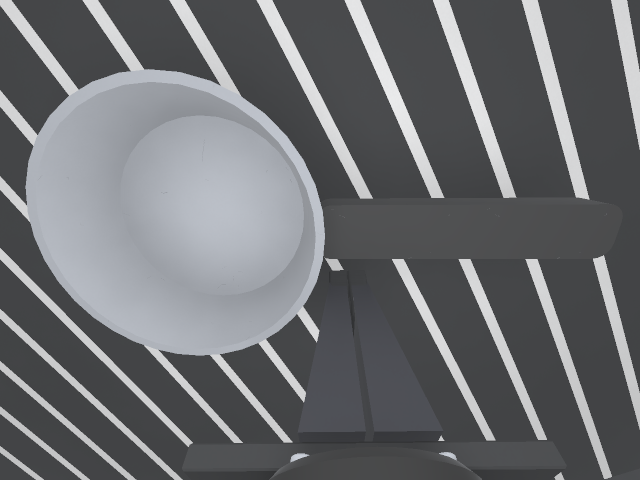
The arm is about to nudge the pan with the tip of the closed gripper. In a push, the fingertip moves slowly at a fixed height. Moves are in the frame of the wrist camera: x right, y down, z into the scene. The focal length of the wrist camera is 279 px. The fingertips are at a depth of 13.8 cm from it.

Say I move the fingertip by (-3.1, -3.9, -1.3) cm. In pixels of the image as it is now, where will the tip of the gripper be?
(281, 199)

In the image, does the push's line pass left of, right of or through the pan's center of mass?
Right of it

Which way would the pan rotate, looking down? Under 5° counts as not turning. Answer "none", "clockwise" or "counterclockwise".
counterclockwise

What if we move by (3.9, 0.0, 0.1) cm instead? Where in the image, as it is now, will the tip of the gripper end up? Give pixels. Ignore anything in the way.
(424, 281)

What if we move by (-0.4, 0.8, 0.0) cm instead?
(338, 297)

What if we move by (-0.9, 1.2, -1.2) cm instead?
(329, 312)
